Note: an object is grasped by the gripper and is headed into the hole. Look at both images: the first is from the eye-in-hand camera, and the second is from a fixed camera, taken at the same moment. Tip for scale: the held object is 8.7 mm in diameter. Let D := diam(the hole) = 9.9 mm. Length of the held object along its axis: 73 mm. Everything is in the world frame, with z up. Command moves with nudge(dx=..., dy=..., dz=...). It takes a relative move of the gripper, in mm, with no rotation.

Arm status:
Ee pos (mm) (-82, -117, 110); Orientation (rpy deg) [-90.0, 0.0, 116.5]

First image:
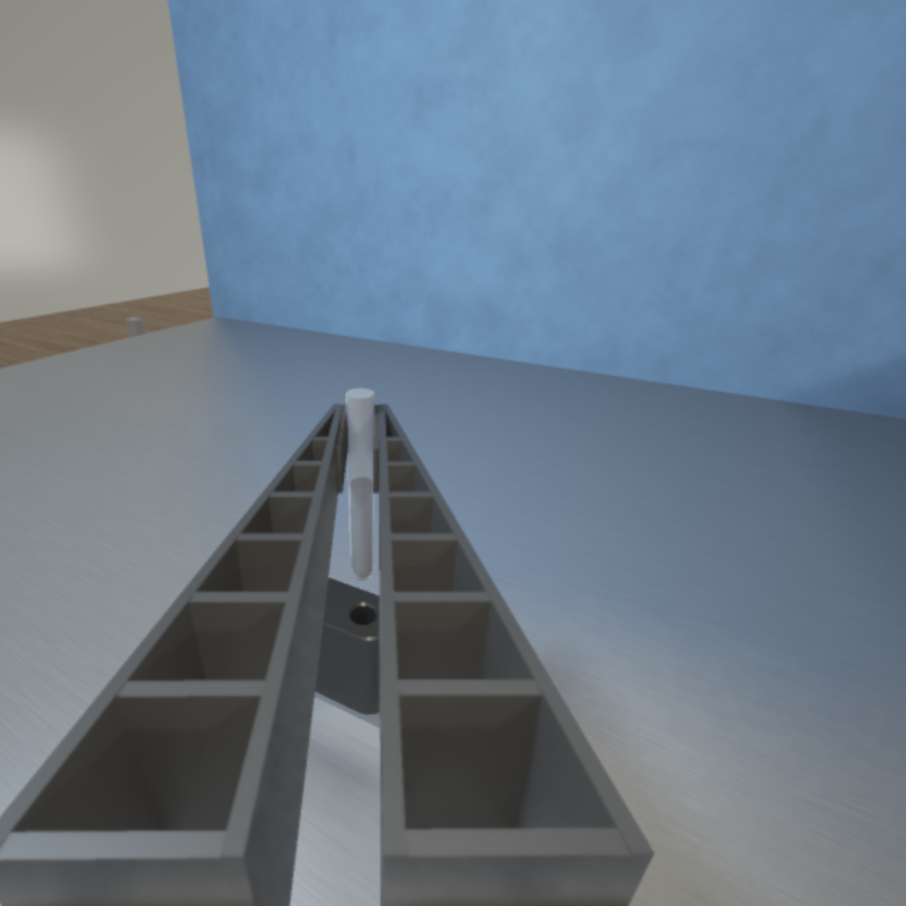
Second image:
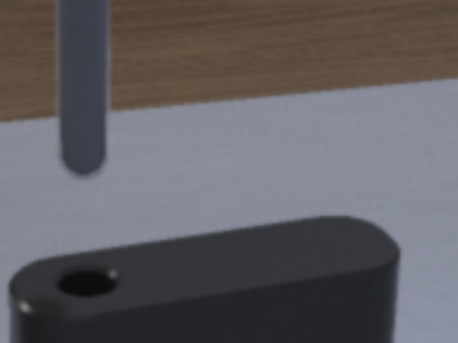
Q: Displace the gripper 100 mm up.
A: nudge(dx=0, dy=0, dz=100)
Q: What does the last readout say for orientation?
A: [-90.0, 0.0, 116.5]
